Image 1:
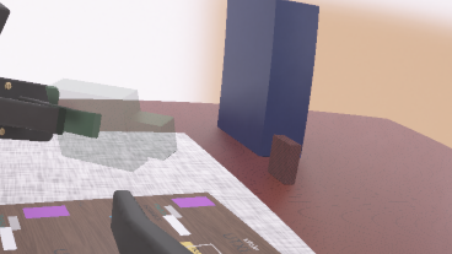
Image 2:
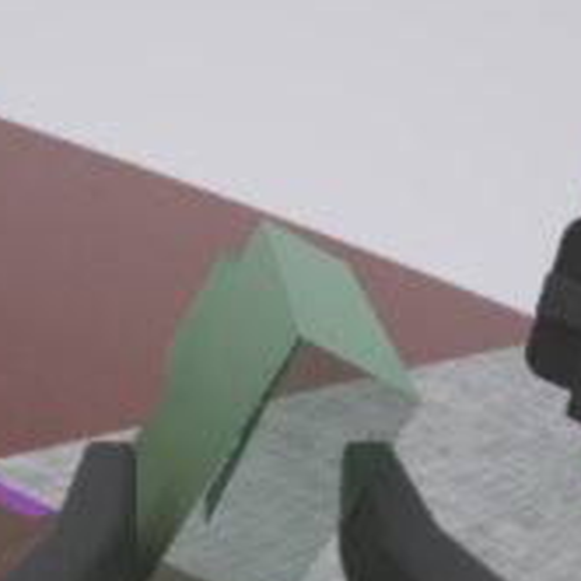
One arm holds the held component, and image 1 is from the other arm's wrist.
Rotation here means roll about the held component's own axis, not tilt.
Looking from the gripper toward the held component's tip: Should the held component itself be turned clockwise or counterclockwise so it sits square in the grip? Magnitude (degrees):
counterclockwise, 29°
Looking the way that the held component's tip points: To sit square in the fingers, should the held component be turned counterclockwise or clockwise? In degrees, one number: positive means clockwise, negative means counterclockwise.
-29
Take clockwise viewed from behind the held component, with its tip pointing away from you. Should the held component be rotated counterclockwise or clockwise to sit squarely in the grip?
counterclockwise
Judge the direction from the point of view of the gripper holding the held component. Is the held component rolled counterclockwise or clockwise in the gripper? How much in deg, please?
clockwise, 29°
